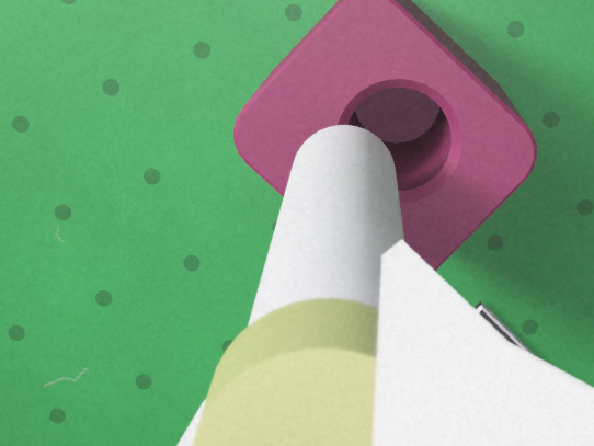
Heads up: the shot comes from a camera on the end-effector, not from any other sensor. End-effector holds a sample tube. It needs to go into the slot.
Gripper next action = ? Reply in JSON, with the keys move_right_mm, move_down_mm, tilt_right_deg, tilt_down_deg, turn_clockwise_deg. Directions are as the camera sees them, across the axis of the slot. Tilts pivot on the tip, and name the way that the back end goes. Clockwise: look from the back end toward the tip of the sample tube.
{"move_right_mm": 10.5, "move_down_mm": -4.9, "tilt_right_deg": -2, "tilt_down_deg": 0, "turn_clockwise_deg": 0}
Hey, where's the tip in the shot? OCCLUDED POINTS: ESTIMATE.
(343, 174)
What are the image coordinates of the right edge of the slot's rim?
(451, 141)
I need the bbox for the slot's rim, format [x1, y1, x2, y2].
[345, 89, 451, 193]
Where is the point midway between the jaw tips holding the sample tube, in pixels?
(332, 349)
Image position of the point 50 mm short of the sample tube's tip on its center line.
(337, 264)
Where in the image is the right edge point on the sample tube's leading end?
(390, 173)
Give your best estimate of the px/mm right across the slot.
5.1
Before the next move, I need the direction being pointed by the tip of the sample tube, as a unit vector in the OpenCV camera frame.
[-0.04, -0.16, 0.99]
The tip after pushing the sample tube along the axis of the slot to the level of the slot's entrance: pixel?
(345, 166)
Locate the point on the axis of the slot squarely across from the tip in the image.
(398, 149)
